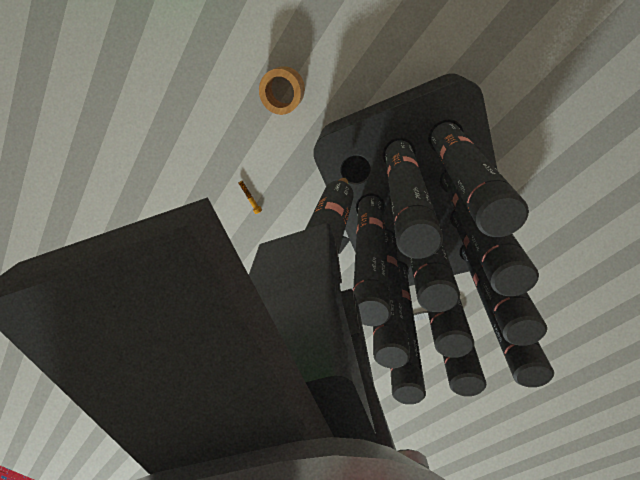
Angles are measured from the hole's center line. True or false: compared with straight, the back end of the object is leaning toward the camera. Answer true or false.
true
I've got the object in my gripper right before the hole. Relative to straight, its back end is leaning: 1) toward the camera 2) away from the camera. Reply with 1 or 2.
1
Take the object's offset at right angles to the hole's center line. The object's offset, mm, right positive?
-5.6 mm
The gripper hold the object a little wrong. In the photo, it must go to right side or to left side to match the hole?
Right side
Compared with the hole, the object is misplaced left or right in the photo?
Left
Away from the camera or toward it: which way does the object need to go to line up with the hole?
toward
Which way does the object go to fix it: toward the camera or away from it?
Toward the camera, 2.4 mm.
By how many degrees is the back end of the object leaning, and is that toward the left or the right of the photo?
4°, toward the left.
